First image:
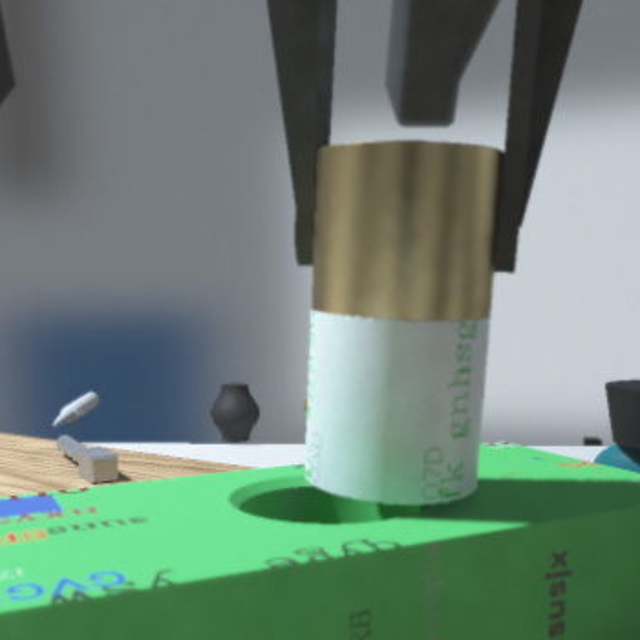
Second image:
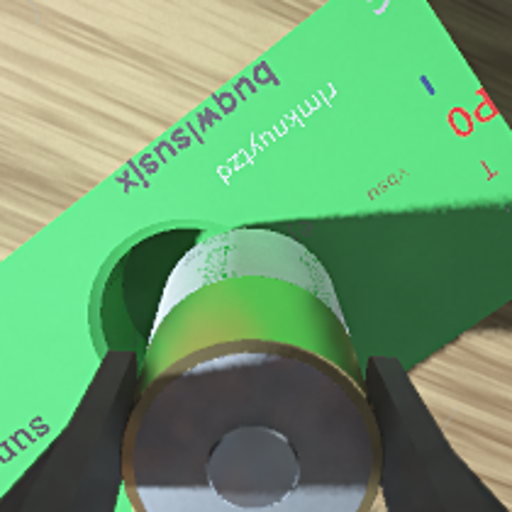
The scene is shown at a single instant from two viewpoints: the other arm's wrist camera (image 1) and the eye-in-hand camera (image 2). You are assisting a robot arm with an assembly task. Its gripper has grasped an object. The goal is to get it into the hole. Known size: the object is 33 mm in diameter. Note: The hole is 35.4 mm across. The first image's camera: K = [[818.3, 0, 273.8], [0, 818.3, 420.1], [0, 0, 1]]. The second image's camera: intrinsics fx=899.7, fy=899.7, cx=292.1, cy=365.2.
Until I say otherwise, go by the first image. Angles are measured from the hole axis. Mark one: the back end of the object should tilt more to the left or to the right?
left

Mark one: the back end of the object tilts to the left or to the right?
right

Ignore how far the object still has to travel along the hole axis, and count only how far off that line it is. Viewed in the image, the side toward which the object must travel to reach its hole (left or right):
Left

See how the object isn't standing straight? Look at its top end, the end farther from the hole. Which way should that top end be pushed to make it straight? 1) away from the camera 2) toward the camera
1
